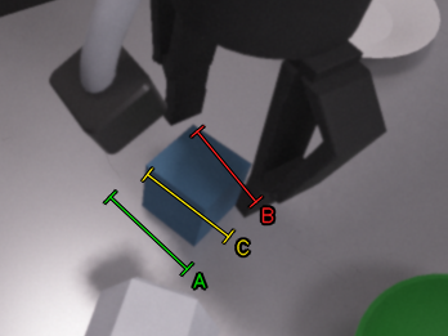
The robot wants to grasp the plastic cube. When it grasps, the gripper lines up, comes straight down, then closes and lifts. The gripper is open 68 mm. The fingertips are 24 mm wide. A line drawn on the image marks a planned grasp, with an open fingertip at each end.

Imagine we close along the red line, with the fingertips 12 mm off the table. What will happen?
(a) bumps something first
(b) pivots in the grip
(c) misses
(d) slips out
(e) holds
d
